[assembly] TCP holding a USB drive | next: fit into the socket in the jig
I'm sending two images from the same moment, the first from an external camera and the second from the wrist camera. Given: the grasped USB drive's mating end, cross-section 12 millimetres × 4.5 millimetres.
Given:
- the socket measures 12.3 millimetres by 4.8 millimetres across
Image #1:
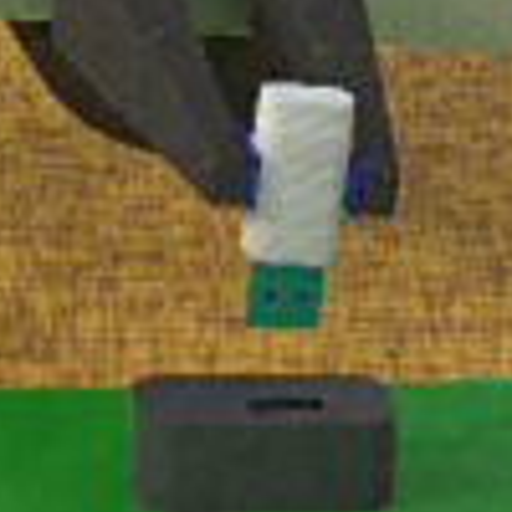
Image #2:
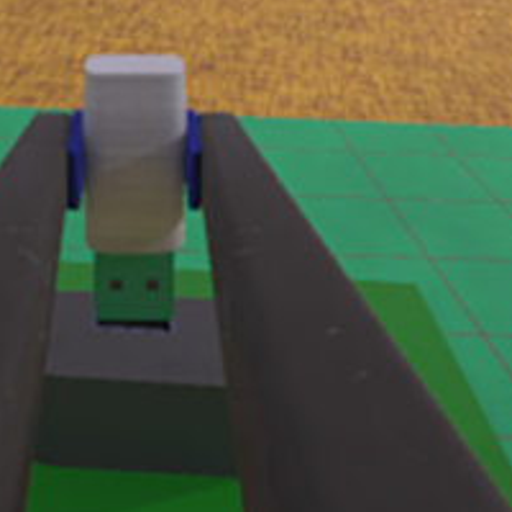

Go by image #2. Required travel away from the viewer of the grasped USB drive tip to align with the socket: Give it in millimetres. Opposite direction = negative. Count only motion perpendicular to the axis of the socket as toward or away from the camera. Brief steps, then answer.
Image #2: tip at (134, 312), socket at (133, 321)
Image #1: tip at (279, 325), socket at (286, 405)
Let g be the gap along the axis, d the offset away from image #2's camera, and s the offset to the right in image #2
s ≈ 0.0 mm
In image #2 it looks 1.2 mm out along the axis: 0.85 g + 0.52 d = 1.2
In image #1 it looks 13.0 mm out along the axis: 0.94 g - 0.33 d - 0.05 s = 13.0
Solving: g = 9.3 mm, d = -12.9 mm
=> 12.9

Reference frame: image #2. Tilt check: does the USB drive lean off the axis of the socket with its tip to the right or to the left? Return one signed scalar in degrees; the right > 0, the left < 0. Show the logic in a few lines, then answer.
Tip at (134, 312)
30 mm back along its center line: (134, 122)
If it were straight, that would be at (148, 124)
The difference has a component of 14.2 px to the left
At about 6.82 px/mm, that's 14.2 / 6.82 = 2.1 mm
Its back end leans asin(2.1 / 30) = 4° that way, so its tip points to the right
=> 4

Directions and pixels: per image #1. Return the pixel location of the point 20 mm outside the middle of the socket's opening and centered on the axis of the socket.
(292, 286)

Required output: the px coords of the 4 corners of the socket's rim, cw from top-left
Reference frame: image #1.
(245, 401), (321, 400), (327, 410), (250, 411)

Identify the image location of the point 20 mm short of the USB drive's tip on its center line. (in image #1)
(294, 207)

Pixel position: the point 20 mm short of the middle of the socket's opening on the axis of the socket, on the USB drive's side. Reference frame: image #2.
(142, 207)

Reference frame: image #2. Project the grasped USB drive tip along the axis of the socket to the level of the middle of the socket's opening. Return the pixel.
(130, 368)

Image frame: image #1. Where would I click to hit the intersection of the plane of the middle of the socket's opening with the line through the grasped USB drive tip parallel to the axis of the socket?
(277, 378)
